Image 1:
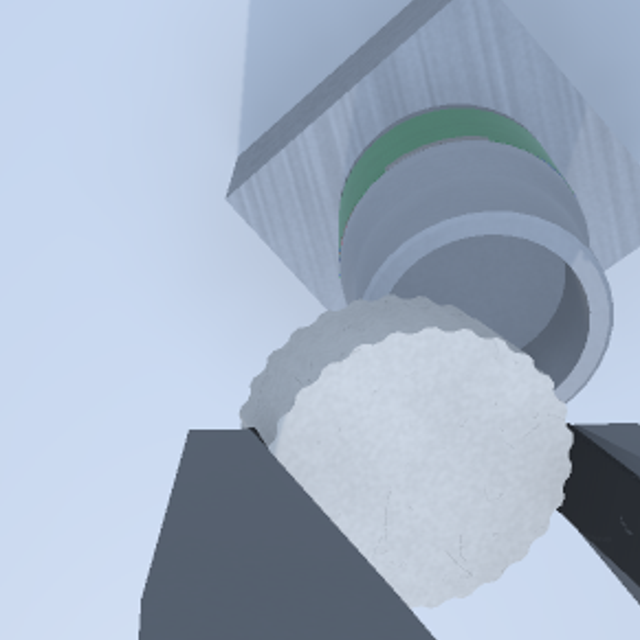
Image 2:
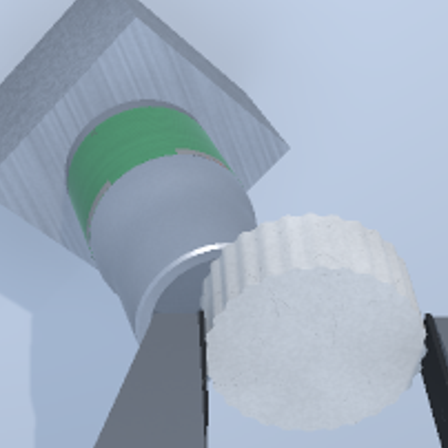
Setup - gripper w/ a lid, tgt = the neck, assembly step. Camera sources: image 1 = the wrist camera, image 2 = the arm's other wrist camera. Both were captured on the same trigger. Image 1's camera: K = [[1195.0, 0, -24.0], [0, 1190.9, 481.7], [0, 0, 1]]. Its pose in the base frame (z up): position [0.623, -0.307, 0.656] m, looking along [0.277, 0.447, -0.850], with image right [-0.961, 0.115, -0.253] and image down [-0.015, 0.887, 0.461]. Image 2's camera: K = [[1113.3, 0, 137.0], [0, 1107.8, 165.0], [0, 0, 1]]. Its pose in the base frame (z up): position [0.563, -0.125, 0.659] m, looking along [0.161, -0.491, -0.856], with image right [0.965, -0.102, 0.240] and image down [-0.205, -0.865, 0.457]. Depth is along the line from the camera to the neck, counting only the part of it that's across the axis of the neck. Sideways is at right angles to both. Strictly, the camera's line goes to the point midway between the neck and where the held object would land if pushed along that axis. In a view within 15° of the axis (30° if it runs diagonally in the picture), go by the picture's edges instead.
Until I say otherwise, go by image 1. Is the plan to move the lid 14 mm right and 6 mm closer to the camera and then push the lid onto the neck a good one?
Not yet. Swing the lid's rear end 15.8° left, pivoting on its leading end. Then make that move, and slide it straight on.
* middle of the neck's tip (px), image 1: (481, 330)
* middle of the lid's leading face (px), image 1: (377, 433)
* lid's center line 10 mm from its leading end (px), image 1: (404, 464)
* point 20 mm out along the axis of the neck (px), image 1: (500, 392)
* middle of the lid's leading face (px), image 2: (305, 297)
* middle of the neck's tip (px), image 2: (216, 316)
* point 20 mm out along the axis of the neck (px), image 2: (253, 384)
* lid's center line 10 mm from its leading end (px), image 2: (311, 337)
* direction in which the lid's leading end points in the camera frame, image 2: [0.02, -0.54, 0.84]
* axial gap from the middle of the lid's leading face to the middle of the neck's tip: 12 mm
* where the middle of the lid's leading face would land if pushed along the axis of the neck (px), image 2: (280, 260)
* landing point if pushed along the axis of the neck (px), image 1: (374, 395)
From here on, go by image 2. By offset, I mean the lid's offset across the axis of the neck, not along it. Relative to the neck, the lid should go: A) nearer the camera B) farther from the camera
B
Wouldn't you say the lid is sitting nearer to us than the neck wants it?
Yes
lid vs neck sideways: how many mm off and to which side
15 mm, right
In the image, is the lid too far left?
No
